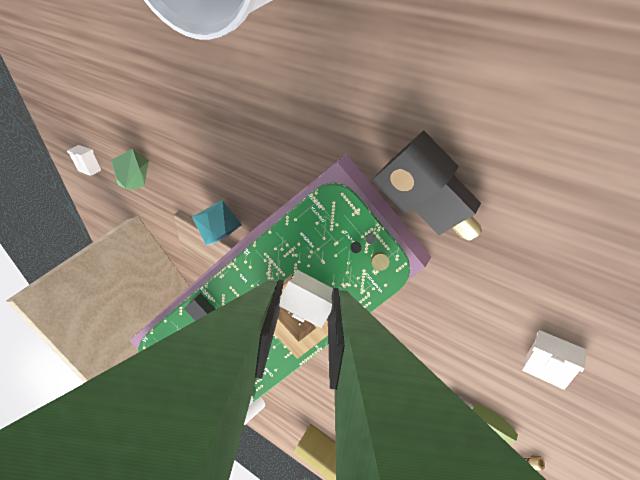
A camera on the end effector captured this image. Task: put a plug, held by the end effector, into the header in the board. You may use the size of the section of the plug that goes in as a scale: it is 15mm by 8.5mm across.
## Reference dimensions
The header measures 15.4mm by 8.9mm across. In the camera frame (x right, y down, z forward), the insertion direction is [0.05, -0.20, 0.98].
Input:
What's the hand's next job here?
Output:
Swing the plug's tail end 3 deg right, pivoting on its leading end. Turn it 22 deg clockwise, as seen from its tail end. Shift the plug 4 mm left and 13 mm to the far side. Then push it straight in.

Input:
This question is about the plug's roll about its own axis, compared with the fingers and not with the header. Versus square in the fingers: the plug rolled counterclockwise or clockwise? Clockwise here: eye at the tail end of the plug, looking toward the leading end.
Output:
clockwise

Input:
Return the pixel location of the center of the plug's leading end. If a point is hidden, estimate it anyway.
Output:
(309, 288)

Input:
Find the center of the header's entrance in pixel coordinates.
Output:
(294, 320)

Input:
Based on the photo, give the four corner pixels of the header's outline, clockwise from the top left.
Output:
(271, 312), (289, 297), (316, 327), (298, 342)

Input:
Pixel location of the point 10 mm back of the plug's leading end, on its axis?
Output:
(307, 298)

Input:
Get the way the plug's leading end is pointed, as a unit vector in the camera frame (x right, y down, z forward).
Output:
[0.10, -0.18, 0.98]

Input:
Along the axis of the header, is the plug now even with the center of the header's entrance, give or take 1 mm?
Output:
yes

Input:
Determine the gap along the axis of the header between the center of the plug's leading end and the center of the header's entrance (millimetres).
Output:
1

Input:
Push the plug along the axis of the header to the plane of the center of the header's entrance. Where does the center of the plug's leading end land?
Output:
(310, 288)

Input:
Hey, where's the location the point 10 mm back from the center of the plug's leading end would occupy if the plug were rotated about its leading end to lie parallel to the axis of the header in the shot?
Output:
(308, 298)

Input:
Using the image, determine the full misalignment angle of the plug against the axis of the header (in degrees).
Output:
3

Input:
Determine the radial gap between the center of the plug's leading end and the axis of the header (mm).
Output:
14
